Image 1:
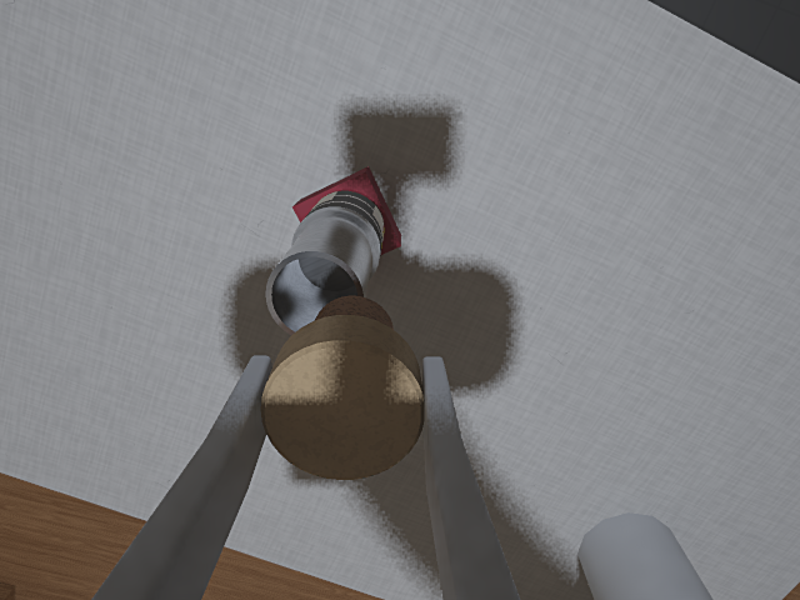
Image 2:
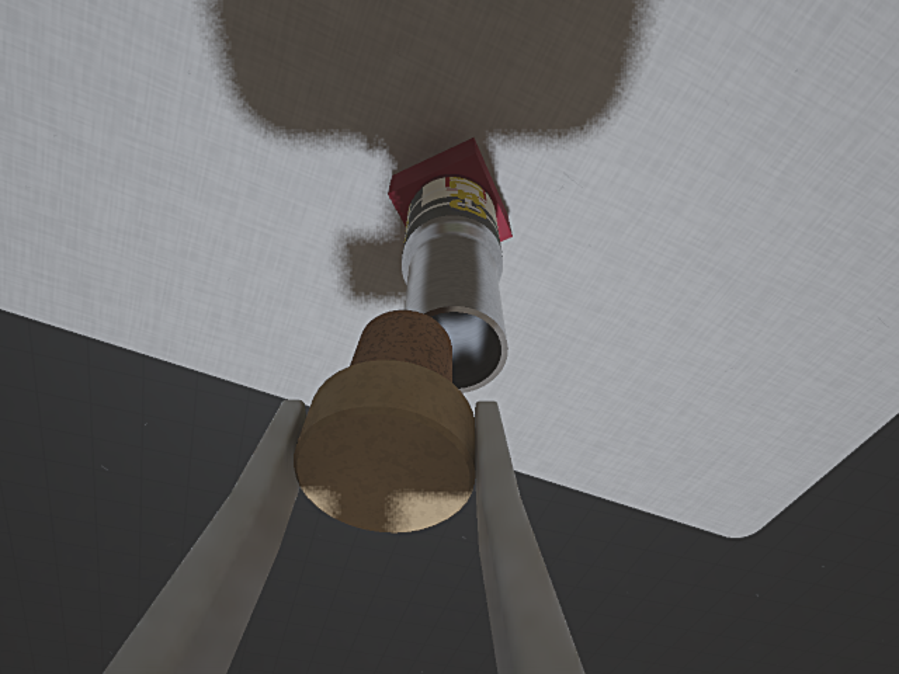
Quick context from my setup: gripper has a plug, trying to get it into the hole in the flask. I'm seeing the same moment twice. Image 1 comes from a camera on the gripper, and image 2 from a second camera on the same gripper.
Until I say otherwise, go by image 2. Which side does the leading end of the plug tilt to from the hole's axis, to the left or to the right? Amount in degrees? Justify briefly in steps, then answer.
Leading end at [405, 349]
30 mm back along its center line: [391, 431]
If it were straight, that would be at [397, 431]
The difference has a component of 6.0 px to the left
At about 4.65 px/mm, that's 6.0 / 4.65 = 1.3 mm
Its back end leans asin(1.3 / 30) = 2° that way, so its leading end points to the right
Final answer: right, 2°
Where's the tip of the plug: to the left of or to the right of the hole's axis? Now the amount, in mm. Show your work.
Leading end at [405, 349], hole at [453, 352]
Gap along the axis ≈ 8.9 mm
Pushed straight in, it lands at [407, 329]
Its miss has a component of 46.9 px to the left
Scale that way ≈ 3.65 px/mm
Offset = 46.9 / 3.65 = 12.8 mm
Final answer: left, 12.8 mm
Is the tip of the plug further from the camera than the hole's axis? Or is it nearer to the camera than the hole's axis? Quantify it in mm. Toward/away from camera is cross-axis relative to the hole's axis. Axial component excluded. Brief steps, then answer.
Image 2: leading end at [405, 349], hole at [453, 352]
Image 1: leading end at [353, 333], hole at [314, 298]
Let g be the gap along the axis, d the offset away from image 2's camera, and s the offset to the right in image 2
s ≈ -12.9 mm
In image 2 it looks -1.0 mm out along the axis: 0.59 g + 0.8 d + 0.05 s = -1.0
In image 1 it looks 4.9 mm out along the axis: 0.4 g - 0.85 d + 0.36 s = 4.9
Solving: g = 8.9 mm, d = -7.0 mm
Final answer: nearer, 7.0 mm
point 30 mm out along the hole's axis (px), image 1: [295, 341]
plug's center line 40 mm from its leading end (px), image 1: [344, 408]
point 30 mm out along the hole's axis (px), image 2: [455, 427]
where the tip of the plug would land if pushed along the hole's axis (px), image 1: [356, 321]
